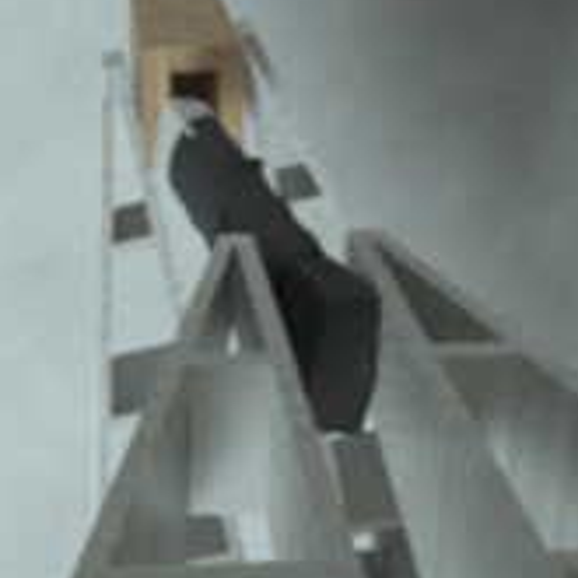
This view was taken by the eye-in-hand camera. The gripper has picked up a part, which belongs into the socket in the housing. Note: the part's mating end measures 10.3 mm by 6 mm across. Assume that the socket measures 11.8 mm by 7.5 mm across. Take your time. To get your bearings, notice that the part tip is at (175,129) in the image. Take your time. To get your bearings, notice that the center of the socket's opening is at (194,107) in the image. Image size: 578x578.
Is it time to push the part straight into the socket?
Not yet. Tilt the part's back end 9° left, pivoting on its tip. Twist it 12° counterclockwise, as seen from its back end. Move the part 4 mm right and 2 mm towards the camera. Then push it straight in.
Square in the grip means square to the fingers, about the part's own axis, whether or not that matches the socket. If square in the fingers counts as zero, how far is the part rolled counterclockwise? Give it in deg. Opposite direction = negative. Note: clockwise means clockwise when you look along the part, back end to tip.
-12
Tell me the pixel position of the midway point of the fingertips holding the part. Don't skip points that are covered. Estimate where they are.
(297,275)
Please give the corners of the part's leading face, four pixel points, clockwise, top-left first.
(164,99), (197,102), (186,159), (153,155)
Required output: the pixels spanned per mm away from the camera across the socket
6.1
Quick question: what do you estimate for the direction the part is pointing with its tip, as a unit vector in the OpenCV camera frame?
[-0.19, -0.40, 0.90]
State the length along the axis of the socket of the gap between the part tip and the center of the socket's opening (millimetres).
2 mm
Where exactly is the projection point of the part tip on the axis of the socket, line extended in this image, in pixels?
(195,113)
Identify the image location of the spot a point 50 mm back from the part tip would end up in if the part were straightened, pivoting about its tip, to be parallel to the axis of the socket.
(211,284)
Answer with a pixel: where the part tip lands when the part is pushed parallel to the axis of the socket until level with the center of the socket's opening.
(174,124)
